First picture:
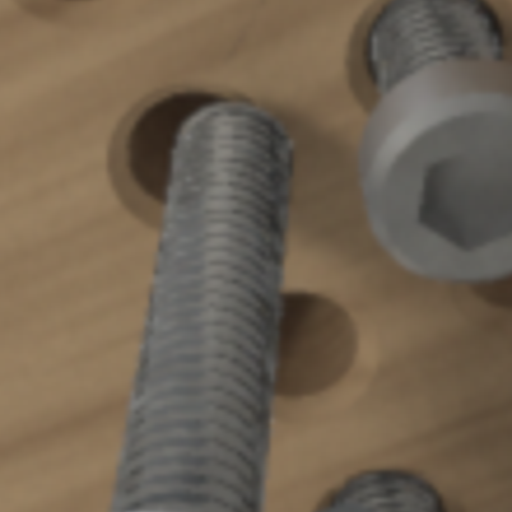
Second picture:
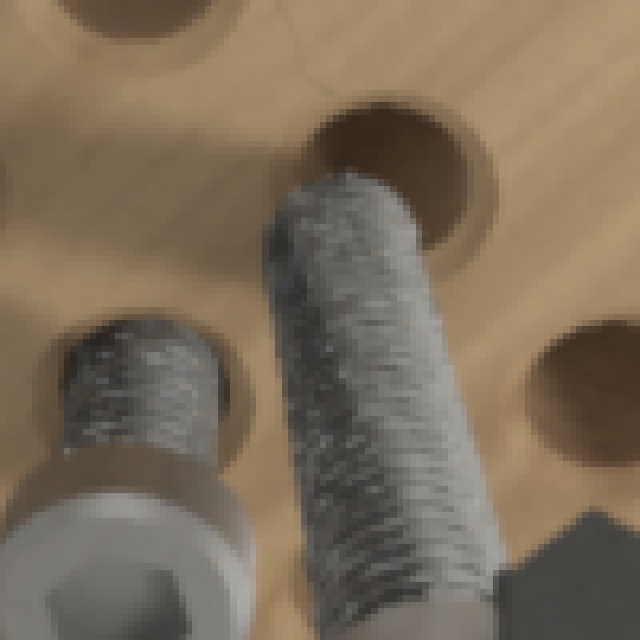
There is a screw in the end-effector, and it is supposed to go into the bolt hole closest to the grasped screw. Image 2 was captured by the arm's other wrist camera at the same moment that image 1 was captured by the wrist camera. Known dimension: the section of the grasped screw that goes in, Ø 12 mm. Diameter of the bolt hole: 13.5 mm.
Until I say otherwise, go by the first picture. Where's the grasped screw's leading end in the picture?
(235, 151)
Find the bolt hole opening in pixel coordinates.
(194, 160)
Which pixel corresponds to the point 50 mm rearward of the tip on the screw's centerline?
(193, 463)
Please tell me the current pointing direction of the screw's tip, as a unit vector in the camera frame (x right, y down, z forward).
[0.14, -0.58, 0.80]
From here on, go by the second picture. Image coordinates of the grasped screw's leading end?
(338, 244)
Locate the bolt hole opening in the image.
(381, 197)
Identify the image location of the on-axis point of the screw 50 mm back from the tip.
(409, 583)
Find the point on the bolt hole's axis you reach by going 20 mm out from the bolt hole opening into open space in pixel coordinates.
(384, 329)
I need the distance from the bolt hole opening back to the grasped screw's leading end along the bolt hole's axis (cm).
0.17 cm
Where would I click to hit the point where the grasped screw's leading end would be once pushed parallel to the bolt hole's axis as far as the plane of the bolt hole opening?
(338, 233)
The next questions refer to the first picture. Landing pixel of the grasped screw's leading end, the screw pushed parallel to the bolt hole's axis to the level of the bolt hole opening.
(234, 144)
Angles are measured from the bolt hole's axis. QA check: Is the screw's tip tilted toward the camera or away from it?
The tip is tilted 2° toward the camera.
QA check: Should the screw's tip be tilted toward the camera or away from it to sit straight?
The tip should be tilted 2° away from the camera.
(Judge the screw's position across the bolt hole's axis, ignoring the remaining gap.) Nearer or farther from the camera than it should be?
nearer
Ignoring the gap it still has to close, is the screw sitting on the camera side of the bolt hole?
Yes
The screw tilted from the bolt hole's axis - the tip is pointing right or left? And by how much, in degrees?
right, 6 degrees
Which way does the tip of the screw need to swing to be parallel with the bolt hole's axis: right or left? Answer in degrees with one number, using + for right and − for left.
-6
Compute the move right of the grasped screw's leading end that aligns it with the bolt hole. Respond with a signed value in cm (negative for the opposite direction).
-0.41
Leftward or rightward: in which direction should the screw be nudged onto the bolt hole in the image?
Leftward
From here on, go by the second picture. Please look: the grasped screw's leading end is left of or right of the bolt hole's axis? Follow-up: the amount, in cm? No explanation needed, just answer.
left, 0.32 cm
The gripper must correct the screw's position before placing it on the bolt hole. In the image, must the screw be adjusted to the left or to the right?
To the right
